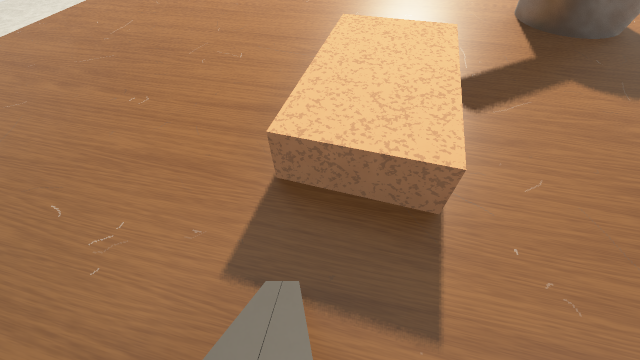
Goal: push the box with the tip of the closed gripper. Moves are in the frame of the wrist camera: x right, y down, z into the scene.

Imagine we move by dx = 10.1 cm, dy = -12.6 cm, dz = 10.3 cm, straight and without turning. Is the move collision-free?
No

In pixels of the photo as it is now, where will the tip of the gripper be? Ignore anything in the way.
(429, 75)

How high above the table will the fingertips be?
0.9 cm

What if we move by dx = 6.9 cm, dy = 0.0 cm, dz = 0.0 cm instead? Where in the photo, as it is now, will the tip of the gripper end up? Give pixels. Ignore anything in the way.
(453, 289)
